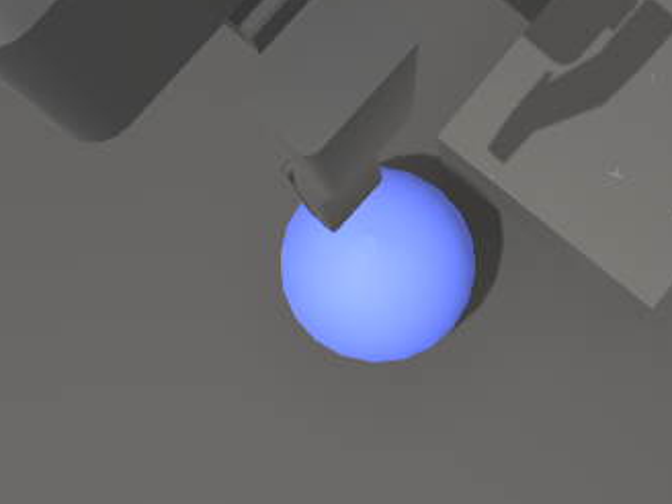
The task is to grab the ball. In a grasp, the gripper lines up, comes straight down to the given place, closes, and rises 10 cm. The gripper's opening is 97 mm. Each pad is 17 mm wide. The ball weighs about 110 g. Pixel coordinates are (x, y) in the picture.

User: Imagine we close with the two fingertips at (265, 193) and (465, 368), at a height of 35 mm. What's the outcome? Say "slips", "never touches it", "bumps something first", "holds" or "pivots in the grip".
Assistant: holds
